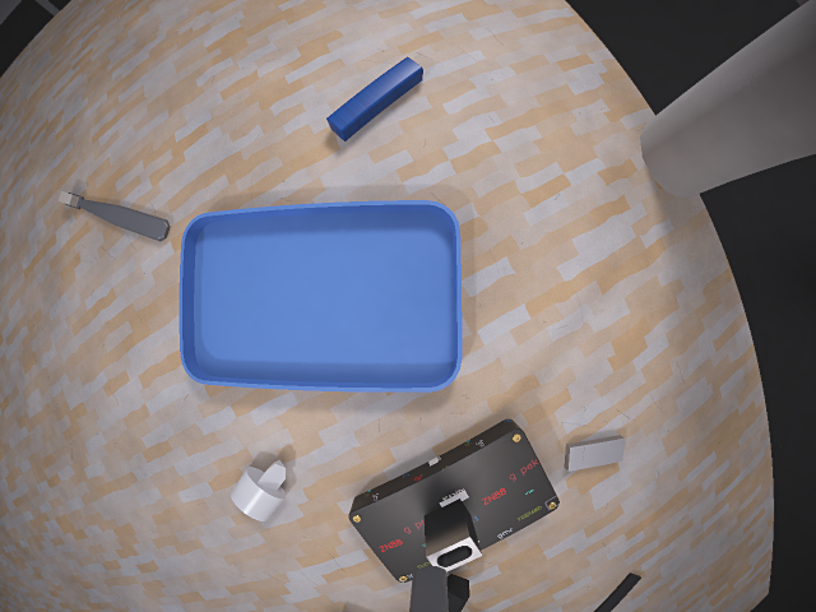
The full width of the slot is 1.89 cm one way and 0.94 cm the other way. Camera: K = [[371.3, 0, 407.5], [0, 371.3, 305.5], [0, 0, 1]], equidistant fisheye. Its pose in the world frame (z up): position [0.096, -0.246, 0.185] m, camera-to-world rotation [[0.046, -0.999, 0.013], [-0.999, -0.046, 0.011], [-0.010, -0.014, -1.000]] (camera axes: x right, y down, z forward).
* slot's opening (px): (454, 556)
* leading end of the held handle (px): (429, 569)
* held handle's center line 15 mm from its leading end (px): (429, 587)
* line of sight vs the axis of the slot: 38.5 degrees
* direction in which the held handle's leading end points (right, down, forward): [0.06, 0.08, 0.99]
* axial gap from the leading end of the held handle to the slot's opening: 8 mm
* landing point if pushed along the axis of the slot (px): (428, 560)

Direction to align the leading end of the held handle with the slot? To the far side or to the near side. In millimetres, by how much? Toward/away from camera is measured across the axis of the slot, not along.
0 mm

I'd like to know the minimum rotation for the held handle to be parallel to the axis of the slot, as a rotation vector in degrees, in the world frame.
[3, -4, 0]

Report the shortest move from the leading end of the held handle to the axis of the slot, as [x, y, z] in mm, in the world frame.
[2.6, -12.6, 0.0]

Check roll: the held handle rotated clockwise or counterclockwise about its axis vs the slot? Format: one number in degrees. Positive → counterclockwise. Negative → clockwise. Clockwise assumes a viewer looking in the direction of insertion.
-18.9

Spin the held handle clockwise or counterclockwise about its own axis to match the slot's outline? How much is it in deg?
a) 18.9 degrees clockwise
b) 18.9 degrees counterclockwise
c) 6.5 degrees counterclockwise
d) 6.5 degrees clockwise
b

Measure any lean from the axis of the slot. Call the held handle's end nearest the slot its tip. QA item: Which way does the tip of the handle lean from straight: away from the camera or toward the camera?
The tip leans 4.2° away from the camera.

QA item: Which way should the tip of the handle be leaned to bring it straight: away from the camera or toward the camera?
The tip should be leaned 4.2° toward the camera.

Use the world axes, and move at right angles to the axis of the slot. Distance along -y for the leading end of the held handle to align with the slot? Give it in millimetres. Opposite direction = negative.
13

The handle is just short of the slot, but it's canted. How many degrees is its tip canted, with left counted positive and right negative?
-2.4°

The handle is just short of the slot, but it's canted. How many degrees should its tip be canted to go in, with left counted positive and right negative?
+2.4°

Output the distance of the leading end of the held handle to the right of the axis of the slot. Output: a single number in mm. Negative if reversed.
-13

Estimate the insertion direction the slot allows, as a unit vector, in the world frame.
[0.00, 0.00, -1.00]
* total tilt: 4.8 degrees
